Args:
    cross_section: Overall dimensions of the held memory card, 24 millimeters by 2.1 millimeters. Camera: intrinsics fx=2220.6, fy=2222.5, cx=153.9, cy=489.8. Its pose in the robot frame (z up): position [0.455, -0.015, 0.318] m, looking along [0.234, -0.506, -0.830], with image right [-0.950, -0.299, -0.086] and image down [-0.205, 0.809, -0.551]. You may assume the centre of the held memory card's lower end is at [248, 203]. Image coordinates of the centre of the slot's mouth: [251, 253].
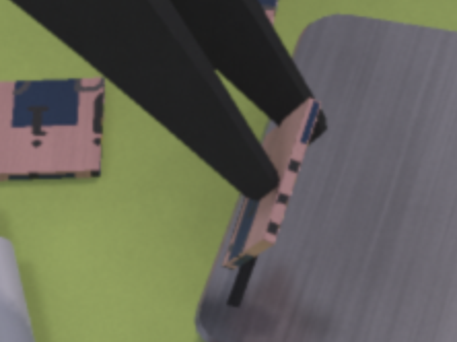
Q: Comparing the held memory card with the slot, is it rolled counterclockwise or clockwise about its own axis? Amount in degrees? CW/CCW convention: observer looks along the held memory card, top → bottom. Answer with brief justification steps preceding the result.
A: Across its bottom, its midline runs from [243, 201] to [254, 205]
Matched to the slot, that would run from [243, 201] to [254, 205]
So it's rolled about 0°
Answer: 0 deg
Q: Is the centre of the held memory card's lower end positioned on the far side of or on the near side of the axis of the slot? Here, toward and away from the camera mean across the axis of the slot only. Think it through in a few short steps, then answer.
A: Bottom at [248, 203], slot at [251, 253]
Gap along the axis ≈ 11.7 mm
Pushed straight in, it lands at [252, 247]
Its miss has a component of 6.2 px to the far side
Scale that way ≈ 4.39 px/mm
Offset = 6.2 / 4.39 = 1.4 mm
Answer: far side
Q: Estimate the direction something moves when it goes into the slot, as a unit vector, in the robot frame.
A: [0.00, 0.00, -1.00]
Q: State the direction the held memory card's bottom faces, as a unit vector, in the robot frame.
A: [0.39, -0.42, -0.82]
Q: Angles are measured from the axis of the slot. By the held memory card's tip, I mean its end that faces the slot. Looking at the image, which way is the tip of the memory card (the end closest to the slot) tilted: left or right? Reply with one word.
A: left
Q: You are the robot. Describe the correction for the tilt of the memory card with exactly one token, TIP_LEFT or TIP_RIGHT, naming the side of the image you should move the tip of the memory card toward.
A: TIP_RIGHT
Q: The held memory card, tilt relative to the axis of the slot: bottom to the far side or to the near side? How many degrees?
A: 33 deg to the far side
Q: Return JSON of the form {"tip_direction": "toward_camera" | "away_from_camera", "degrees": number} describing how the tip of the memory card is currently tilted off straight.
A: {"tip_direction": "away_from_camera", "degrees": 33}
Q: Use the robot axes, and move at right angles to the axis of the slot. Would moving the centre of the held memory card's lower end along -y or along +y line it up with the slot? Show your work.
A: Move right ≈ -0.1 mm, along [-0.94, -0.33, 0.00]
Move to the far side ≈ -1.4 mm, along [0.33, -0.94, 0.00]
y: -0.1 × -0.33 + -1.4 × -0.94 = 1.3 mm
Answer: +y
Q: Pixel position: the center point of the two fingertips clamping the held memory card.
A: [293, 164]
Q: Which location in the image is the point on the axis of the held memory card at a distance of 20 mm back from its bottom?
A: [275, 183]
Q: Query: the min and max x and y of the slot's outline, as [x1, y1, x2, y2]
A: [225, 200, 277, 307]
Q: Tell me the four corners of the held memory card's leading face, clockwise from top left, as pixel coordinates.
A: [265, 136], [276, 140], [232, 270], [221, 266]
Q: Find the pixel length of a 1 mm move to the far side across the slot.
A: 4.4
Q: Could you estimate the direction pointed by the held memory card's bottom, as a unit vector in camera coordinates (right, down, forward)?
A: [-0.17, 0.03, 0.98]
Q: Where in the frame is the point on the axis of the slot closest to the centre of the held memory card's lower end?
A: [248, 209]
